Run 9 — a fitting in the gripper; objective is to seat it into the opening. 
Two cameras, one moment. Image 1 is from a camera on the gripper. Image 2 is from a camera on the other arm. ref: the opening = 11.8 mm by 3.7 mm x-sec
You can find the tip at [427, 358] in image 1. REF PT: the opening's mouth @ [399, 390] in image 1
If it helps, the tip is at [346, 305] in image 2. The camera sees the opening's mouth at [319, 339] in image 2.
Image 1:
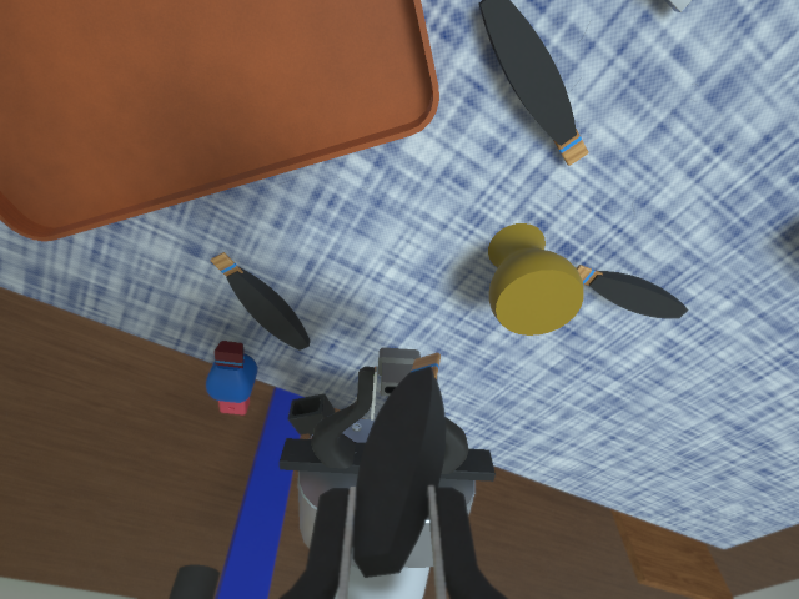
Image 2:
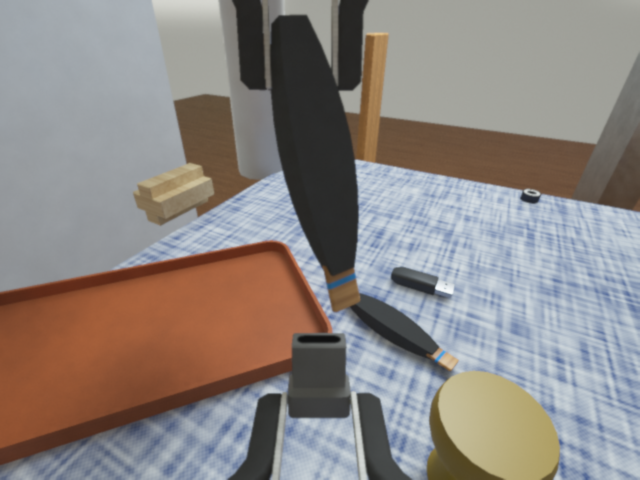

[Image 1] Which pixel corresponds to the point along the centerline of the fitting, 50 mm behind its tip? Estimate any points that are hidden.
[403, 454]
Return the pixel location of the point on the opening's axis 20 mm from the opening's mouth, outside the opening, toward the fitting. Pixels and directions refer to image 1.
[400, 427]
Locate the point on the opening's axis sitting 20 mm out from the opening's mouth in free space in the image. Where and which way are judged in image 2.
[318, 270]
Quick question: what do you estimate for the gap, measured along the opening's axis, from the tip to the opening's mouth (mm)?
1 mm
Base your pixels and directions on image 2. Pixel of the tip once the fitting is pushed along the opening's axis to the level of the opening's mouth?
[346, 308]
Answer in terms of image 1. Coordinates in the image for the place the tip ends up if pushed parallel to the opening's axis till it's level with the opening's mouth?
[427, 356]
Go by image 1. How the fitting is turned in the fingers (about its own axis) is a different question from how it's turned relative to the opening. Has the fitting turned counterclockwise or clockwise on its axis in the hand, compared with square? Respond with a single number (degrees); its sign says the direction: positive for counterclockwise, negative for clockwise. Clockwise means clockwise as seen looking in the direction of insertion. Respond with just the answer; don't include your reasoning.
24.7
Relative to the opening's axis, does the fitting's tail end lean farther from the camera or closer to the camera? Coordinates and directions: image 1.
closer
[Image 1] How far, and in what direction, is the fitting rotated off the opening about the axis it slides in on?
29.8 degrees counterclockwise
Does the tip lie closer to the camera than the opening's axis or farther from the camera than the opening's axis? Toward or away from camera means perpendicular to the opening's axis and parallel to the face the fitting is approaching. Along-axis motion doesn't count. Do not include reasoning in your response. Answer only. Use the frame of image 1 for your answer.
closer
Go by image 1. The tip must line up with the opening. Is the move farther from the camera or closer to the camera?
farther
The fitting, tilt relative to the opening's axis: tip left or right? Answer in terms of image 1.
right
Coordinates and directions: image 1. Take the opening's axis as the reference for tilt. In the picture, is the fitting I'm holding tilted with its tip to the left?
No
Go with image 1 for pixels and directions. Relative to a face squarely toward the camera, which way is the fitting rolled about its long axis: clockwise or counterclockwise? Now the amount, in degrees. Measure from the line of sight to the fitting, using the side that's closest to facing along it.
counterclockwise, 35.0°
